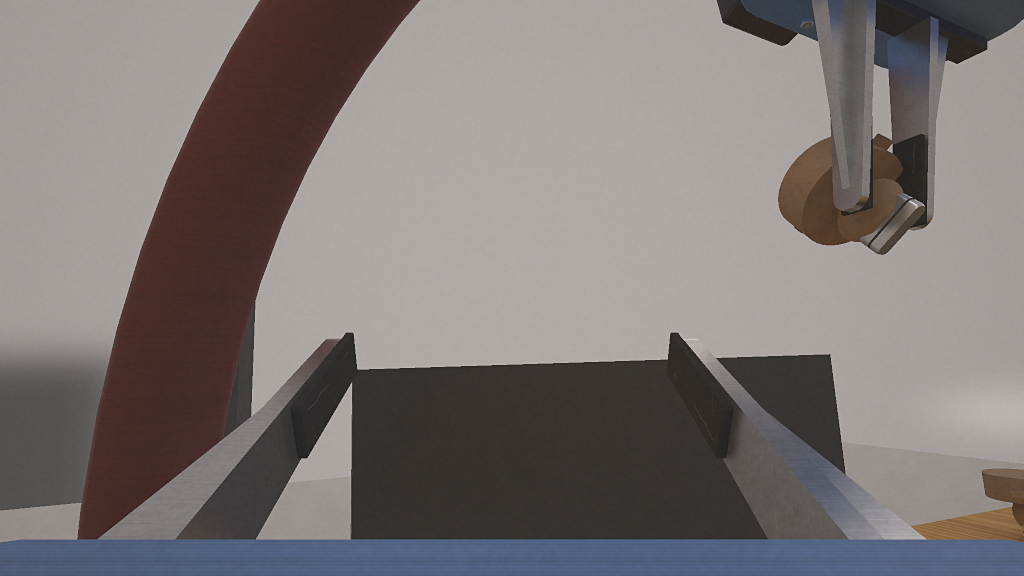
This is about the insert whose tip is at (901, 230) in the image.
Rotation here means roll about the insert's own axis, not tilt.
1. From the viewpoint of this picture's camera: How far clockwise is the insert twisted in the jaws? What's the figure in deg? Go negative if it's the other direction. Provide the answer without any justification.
+7
